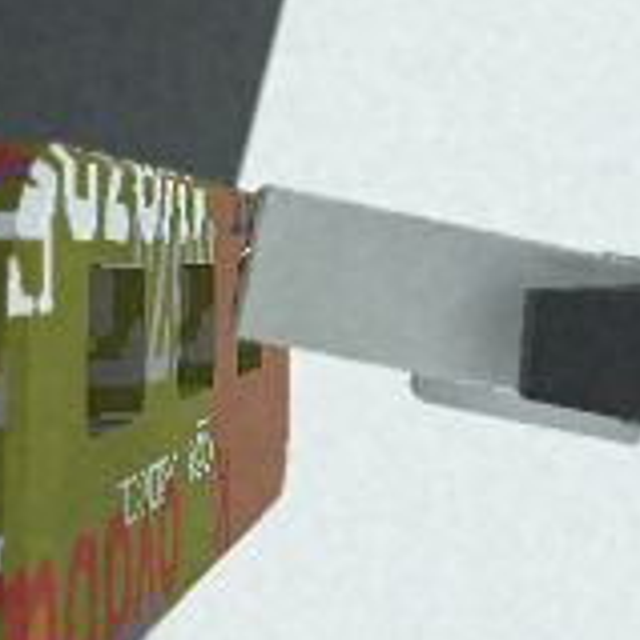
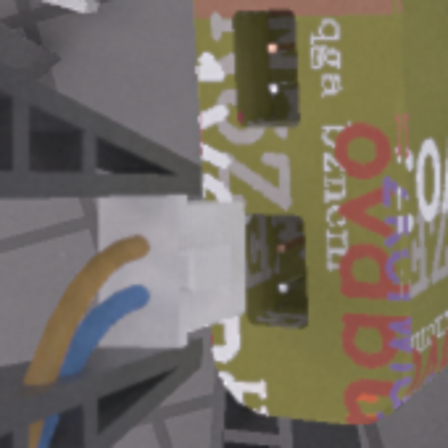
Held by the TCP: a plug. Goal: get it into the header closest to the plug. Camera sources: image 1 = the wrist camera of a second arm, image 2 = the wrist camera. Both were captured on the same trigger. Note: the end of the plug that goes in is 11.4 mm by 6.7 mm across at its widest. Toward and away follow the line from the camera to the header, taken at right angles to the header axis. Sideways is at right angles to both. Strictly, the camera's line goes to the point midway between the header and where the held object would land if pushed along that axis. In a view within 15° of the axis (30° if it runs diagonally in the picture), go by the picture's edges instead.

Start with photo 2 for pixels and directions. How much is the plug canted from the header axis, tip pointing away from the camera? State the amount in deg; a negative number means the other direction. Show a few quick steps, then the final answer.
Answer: If it were straight, the plug would be seen about 33° from end-on
It's seen about 19° from end-on
Its rear end leans 33 - 19 = 14° towards the camera, so its tip points away from the camera
=> 14

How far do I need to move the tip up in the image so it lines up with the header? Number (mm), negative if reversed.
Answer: -3.7

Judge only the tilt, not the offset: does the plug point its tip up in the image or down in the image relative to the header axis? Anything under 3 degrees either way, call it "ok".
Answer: Down

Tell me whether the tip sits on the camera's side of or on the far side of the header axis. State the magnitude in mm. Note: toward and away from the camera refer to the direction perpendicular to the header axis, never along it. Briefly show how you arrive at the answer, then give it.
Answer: Photo 2: tip at [213, 258], header at [275, 271]
Photo 1: tip at [244, 255], header at [117, 346]
Let g be the gap along the axis, d the offset away from photo 2's camera, and s the offset downward in photo 2
s ≈ -3.7 mm
In photo 2 it looks 5.1 mm out along the axis: 0.51 g + 0.86 d + 0.02 s = 5.1
In photo 1 it looks 5.6 mm out along the axis: 0.98 g - 0.09 d - 0.19 s = 5.6
Solving: g = 5.3 mm, d = 2.9 mm
=> Far side, 2.9 mm
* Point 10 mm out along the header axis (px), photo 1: [343, 347]
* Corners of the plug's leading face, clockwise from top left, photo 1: [258, 183], [262, 182], [229, 336], [229, 318]
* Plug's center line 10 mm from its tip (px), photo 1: [459, 299]
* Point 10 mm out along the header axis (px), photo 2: [226, 293]
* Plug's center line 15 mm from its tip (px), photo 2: [157, 268]
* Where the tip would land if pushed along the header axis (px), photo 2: [239, 247]
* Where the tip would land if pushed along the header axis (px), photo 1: [129, 254]

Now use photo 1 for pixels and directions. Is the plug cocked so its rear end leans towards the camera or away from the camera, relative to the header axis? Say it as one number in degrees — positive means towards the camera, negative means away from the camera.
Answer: -9

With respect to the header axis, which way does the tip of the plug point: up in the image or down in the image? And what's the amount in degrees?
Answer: Up, 11 degrees
